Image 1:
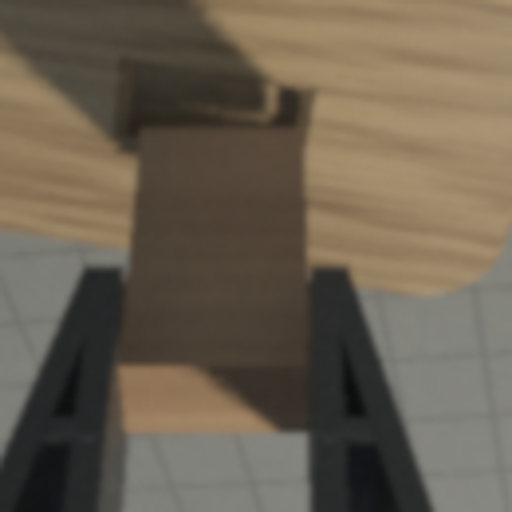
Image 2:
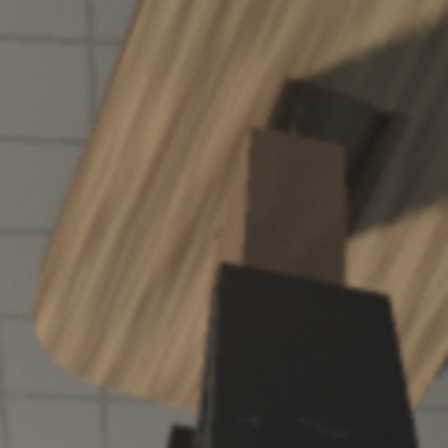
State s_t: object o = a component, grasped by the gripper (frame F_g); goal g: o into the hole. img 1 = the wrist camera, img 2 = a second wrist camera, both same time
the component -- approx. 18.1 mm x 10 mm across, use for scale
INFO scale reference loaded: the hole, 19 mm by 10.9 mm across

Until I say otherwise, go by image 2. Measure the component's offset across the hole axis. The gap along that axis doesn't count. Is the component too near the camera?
No

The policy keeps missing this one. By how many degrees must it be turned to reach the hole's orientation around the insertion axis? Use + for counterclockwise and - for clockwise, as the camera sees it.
-7.5°

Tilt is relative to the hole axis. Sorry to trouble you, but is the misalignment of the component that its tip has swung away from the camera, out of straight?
No

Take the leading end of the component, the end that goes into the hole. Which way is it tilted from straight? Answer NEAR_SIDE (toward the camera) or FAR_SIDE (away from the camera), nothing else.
NEAR_SIDE

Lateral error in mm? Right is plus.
-3.6 mm

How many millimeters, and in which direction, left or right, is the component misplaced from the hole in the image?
3.6 mm, left
